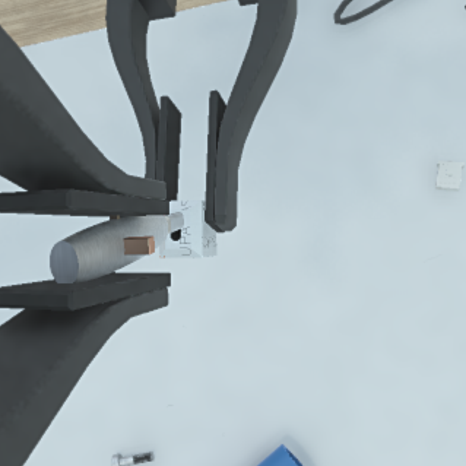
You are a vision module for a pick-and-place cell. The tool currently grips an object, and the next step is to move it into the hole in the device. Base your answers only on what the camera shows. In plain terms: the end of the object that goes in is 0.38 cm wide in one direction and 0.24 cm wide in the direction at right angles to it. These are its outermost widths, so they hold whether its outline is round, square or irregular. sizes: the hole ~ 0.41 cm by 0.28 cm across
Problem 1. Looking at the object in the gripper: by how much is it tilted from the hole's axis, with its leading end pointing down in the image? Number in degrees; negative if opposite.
-7
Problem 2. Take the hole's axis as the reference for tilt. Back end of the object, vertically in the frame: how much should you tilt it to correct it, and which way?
7°, up
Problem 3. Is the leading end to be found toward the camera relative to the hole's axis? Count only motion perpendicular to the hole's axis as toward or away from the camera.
Yes
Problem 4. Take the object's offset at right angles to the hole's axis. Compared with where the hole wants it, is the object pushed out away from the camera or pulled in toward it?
Pulled in
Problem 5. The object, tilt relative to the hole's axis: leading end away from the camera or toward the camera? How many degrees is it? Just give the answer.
0°
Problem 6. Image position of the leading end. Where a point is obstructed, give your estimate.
(178, 220)
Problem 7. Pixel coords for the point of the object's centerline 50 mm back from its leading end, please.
(77, 258)
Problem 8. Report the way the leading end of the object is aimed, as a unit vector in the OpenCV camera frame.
[0.39, -0.12, 0.91]
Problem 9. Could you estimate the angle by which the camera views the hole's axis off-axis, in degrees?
18°
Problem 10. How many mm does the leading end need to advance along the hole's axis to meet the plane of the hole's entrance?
24.7 mm
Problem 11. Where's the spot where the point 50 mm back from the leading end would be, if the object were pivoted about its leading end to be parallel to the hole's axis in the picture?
(74, 215)
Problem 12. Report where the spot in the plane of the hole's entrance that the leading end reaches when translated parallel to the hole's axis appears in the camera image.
(208, 221)
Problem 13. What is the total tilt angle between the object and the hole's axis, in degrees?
7°
